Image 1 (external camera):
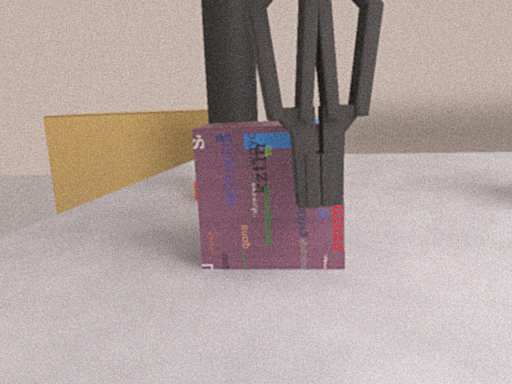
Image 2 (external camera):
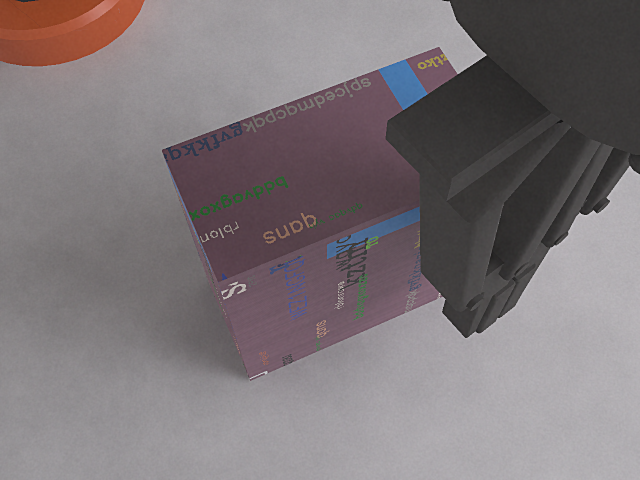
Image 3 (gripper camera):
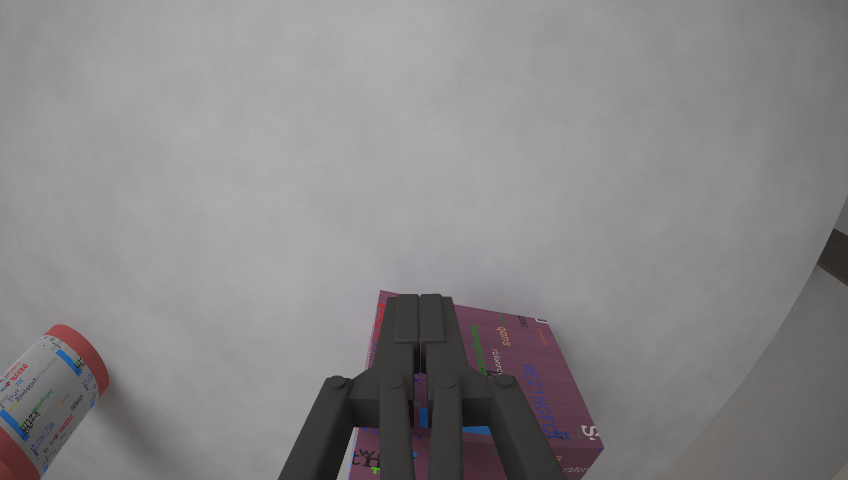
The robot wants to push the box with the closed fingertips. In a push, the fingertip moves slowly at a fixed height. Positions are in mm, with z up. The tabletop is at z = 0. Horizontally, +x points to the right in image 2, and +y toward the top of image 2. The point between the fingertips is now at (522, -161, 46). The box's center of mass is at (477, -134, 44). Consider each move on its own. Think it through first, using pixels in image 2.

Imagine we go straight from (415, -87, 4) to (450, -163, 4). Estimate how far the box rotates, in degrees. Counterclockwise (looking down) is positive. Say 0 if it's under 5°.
Center of mass: (336, 228)
Path: (182, 173) to (261, 353)
Looking along the push, its line passes 37 mm right of the center of mass.
Pushing on the right turns it counterclockwise.
Answer: 46

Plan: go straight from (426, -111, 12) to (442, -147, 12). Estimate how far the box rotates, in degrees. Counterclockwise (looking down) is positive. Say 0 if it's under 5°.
Center of mass: (336, 228)
Path: (201, 215) to (239, 303)
Looking along the push, its line passes 37 mm right of the center of mass.
Pushing on the right turns it counterclockwise.
Answer: 27

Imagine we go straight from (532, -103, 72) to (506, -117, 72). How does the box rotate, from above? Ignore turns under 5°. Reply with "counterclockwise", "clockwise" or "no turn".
Center of mass: (336, 228)
Path: (510, 100) to (431, 138)
The line of the push goes through the center of mass.
That leaves almost no lever to turn it.
Answer: no turn

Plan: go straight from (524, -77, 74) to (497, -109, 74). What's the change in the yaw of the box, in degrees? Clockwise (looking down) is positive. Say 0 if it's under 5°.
Center of mass: (336, 228)
Path: (478, 32) to (401, 112)
The line of the push goes through the center of mass.
That leaves almost no lever to turn it.
Answer: 0

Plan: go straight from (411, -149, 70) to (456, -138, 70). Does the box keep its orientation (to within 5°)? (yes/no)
Center of mass: (336, 228)
Path: (112, 235) to (266, 203)
The line of the push goes through the center of mass.
That leaves almost no lever to turn it.
Answer: yes
